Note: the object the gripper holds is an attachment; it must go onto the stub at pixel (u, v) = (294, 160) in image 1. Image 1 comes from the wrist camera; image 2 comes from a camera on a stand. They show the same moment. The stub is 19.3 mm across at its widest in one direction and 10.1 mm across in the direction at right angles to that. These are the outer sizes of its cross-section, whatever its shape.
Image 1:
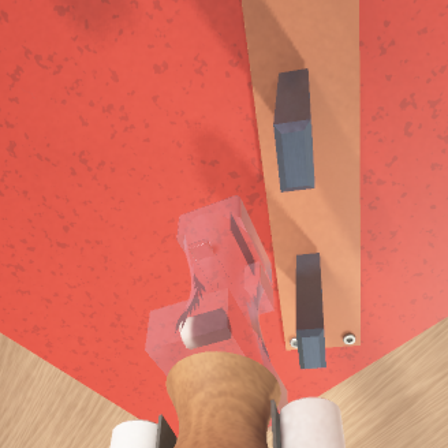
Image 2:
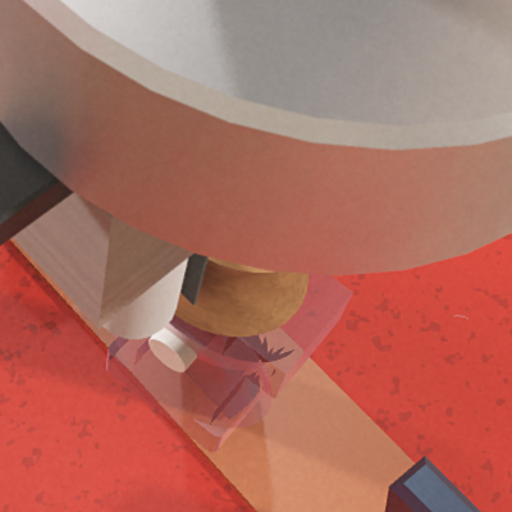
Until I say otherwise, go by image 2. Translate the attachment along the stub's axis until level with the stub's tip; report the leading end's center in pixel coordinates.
[189, 389]
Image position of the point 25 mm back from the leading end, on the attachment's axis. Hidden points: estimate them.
[201, 329]
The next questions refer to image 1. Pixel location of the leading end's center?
[227, 241]
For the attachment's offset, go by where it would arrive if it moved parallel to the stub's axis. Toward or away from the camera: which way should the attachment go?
Toward the camera
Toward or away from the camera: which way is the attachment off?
Away from the camera
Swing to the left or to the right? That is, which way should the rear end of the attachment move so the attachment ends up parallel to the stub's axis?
Left
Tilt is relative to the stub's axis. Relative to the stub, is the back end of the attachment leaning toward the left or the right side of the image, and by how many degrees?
Toward the right side, 6 degrees
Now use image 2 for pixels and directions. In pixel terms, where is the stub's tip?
[211, 268]
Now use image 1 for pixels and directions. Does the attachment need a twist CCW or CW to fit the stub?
It needs a 13° twist CW.
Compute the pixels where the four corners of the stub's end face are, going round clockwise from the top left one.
[281, 133], [303, 130], [307, 185], [286, 188]
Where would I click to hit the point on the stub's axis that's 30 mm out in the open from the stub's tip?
[294, 209]
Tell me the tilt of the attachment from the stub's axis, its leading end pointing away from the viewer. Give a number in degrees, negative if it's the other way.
-9
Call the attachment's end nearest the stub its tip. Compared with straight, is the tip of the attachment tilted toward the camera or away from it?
The tip is tilted 9° toward the camera.
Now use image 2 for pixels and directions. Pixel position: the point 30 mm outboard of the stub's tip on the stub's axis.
[204, 190]
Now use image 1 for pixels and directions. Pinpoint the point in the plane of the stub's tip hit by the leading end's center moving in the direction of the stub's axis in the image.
[228, 232]
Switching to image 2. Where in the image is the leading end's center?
[187, 377]
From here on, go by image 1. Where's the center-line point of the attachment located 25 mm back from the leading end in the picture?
[225, 300]
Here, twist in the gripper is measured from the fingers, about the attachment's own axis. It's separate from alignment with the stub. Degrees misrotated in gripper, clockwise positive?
-9°
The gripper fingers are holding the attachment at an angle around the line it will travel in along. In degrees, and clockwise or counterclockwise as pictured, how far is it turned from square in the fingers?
9 degrees, counterclockwise
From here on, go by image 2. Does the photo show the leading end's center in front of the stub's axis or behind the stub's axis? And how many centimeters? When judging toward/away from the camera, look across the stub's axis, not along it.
2.88 cm in front
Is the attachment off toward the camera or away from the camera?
toward the camera
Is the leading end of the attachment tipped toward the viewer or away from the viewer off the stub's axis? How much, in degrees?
7° away
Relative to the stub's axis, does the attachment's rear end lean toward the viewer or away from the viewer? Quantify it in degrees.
7° toward
